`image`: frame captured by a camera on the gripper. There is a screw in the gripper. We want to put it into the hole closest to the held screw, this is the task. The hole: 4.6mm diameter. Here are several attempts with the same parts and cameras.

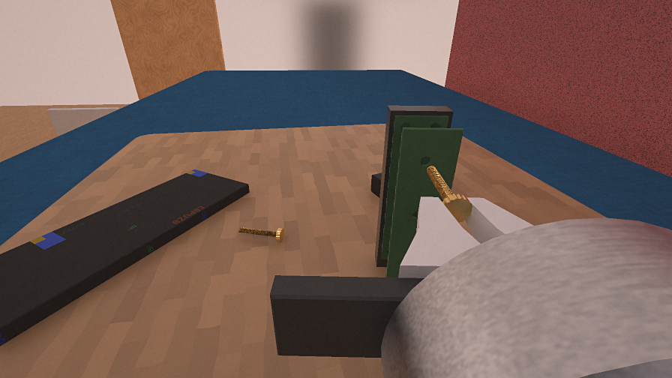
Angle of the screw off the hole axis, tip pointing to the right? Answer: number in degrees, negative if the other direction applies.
0
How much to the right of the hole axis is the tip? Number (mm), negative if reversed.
0
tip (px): [431, 169]
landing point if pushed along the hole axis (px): [425, 161]

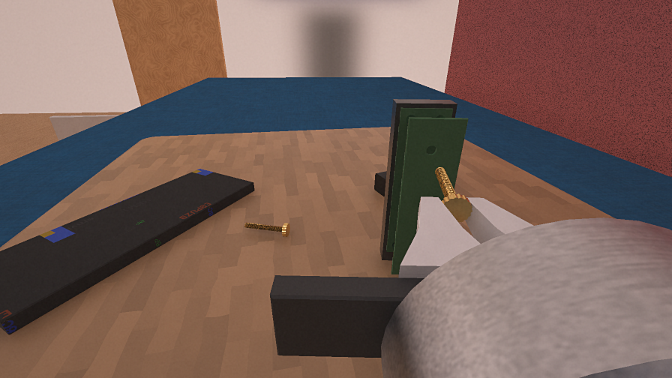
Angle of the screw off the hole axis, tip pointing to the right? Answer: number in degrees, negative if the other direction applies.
7
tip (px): [440, 171]
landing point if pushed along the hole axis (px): [430, 158]
